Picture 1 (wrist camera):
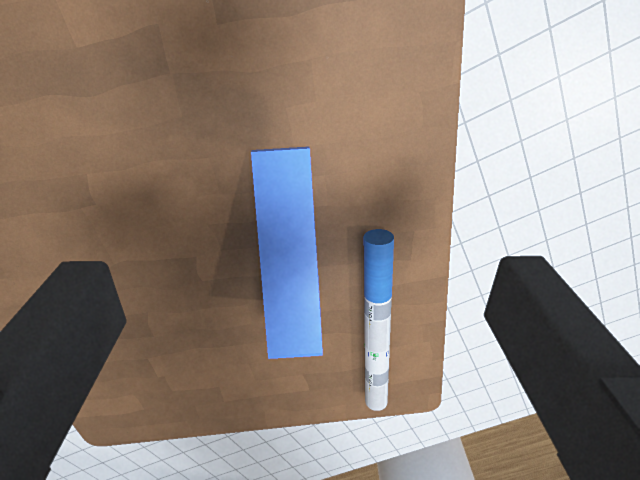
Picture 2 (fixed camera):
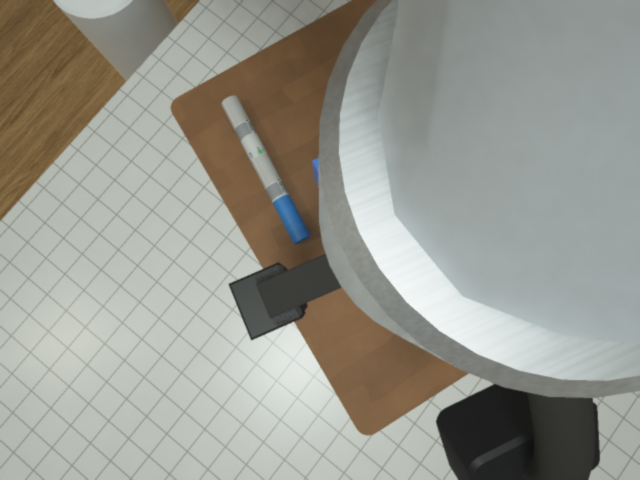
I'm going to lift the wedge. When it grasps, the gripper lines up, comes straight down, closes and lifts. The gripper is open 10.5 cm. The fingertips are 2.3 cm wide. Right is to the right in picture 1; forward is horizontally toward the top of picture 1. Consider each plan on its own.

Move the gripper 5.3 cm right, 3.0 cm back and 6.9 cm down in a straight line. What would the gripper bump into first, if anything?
Nothing

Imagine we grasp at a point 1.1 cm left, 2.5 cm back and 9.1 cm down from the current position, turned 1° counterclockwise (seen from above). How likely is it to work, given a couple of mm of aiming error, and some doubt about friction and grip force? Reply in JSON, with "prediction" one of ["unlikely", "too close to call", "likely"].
{"prediction": "likely"}

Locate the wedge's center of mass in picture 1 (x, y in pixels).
(291, 270)
